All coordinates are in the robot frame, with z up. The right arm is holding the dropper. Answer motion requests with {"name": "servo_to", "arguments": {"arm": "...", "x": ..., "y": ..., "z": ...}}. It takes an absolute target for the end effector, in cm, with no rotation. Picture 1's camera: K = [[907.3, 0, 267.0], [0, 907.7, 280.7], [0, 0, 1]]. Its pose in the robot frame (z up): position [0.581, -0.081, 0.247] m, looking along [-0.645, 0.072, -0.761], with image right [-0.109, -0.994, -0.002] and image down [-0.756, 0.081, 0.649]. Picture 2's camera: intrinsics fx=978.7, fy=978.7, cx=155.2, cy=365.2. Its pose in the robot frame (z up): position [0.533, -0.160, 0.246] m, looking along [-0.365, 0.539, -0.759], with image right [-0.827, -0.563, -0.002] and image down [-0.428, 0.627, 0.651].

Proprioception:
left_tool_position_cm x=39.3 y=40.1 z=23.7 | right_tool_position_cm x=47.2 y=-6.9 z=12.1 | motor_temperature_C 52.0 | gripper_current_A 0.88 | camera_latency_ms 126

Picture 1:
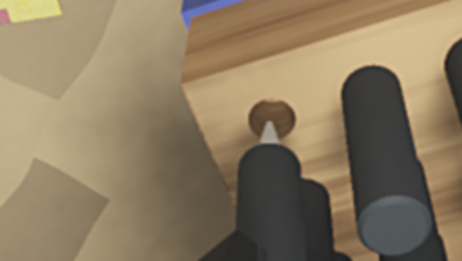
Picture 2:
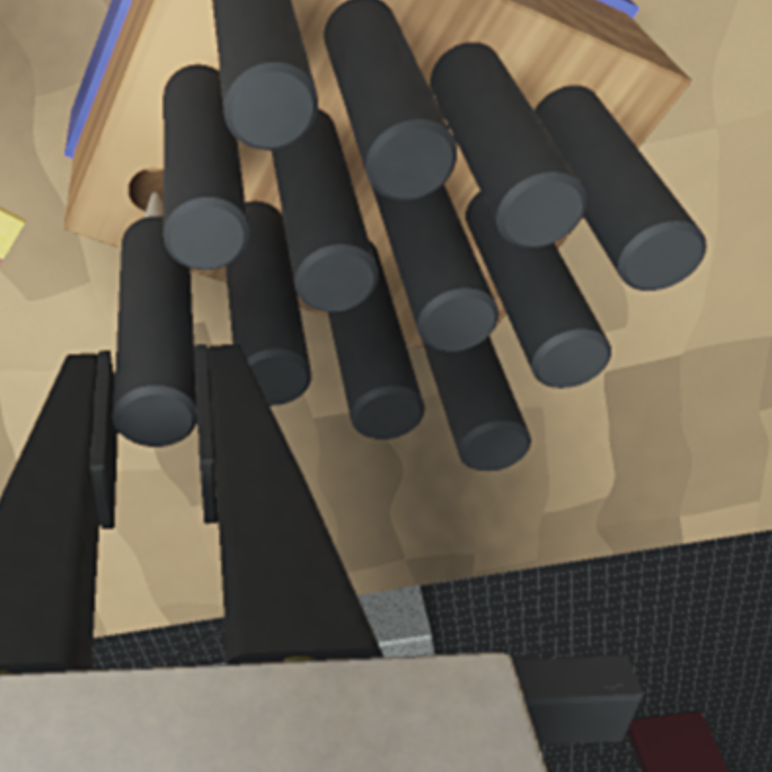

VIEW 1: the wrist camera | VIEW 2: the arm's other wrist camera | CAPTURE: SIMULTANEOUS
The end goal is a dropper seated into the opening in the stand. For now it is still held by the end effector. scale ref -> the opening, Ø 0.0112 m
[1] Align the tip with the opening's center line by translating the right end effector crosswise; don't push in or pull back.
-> {"name": "servo_to", "arguments": {"arm": "right", "x": 47.3, "y": -7.0, "z": 12.1}}
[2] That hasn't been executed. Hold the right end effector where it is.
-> {"name": "servo_to", "arguments": {"arm": "right", "x": 47.2, "y": -6.9, "z": 12.1}}
